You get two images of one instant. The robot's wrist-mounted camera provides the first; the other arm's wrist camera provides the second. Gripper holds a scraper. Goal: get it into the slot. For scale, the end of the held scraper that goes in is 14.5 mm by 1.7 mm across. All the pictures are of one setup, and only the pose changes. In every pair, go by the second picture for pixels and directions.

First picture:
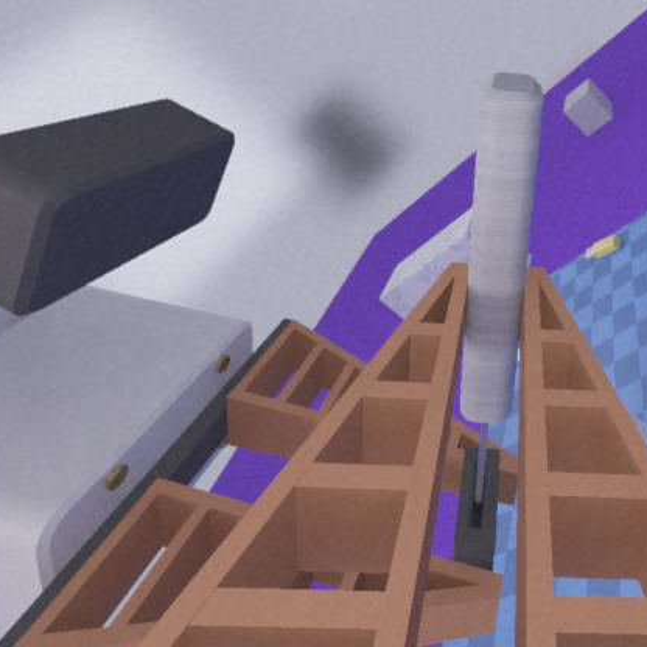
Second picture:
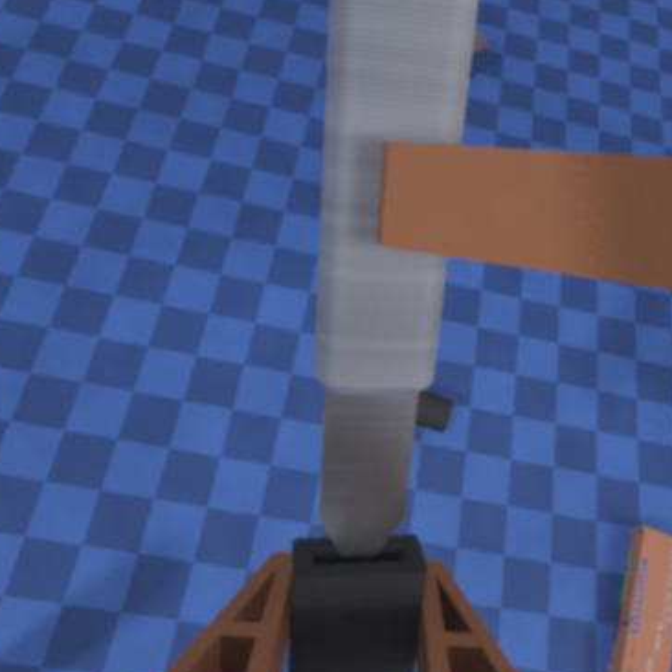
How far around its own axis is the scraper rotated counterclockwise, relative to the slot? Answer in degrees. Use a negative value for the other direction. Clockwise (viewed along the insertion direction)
0

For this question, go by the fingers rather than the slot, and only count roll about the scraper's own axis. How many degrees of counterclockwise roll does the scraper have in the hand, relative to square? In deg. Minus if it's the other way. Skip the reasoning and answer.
0

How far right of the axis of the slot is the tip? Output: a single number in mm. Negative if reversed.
0.0

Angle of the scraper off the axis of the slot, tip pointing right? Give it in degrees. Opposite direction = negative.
0
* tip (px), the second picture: (358, 553)

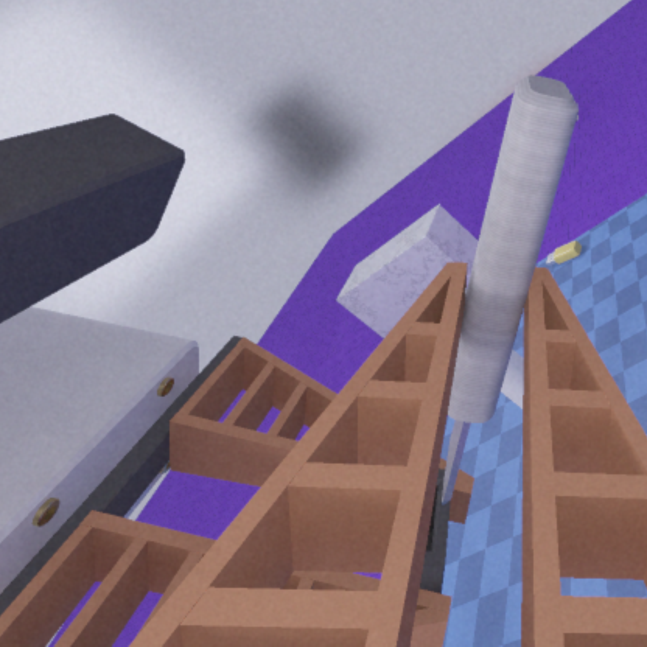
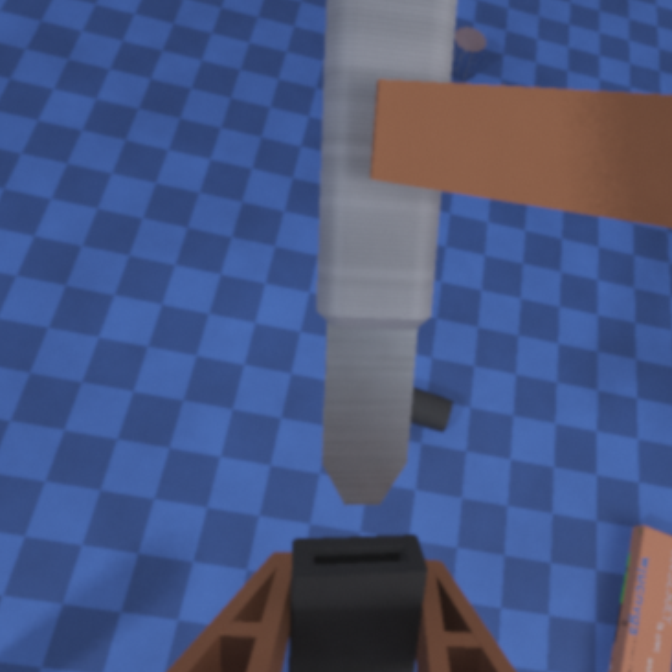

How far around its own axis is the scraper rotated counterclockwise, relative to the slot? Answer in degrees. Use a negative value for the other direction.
-1

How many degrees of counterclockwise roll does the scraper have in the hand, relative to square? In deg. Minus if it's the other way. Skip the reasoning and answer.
3

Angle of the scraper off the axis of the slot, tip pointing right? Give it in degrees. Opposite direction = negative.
1
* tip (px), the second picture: (362, 503)

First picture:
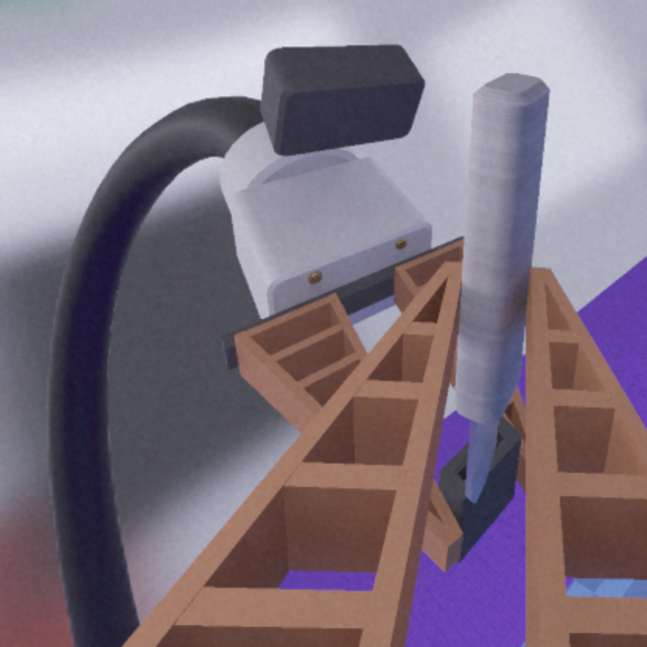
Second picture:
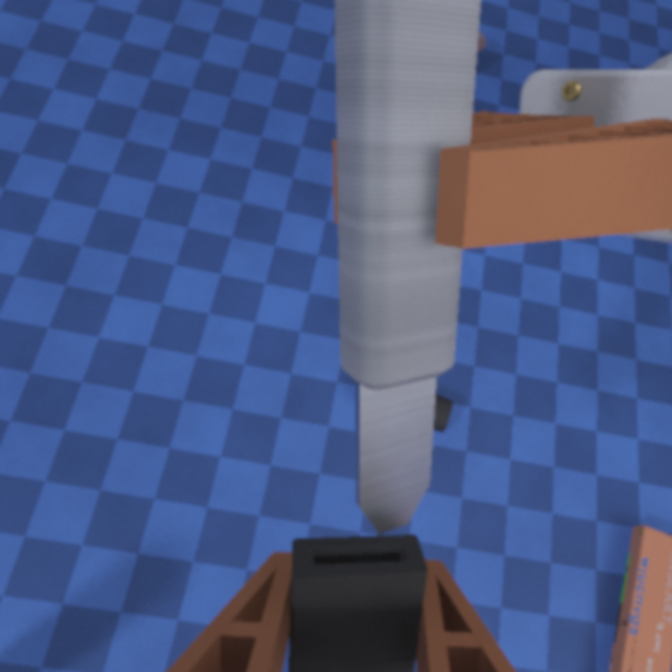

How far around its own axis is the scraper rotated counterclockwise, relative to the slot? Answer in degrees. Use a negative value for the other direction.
20

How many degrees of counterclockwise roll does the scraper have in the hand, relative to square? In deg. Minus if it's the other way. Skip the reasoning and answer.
-21

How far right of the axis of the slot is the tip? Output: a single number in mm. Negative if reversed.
5.6

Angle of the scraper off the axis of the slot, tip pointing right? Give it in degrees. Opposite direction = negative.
3
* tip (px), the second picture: (392, 527)

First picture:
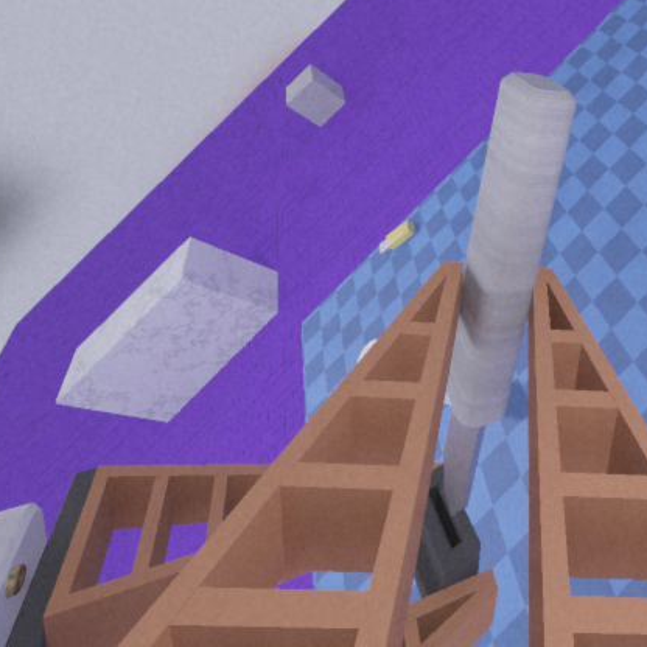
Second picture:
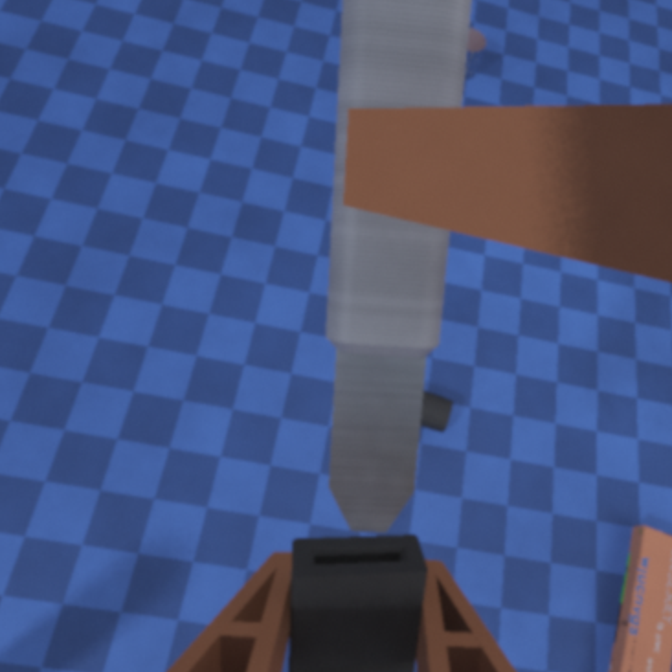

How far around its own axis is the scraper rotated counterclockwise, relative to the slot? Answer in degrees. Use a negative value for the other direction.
-7

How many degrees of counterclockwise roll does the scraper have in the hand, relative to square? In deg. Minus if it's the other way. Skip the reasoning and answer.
25

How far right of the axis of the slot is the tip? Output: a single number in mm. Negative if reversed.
1.3

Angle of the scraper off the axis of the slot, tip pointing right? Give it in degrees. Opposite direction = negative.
1
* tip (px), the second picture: (368, 530)
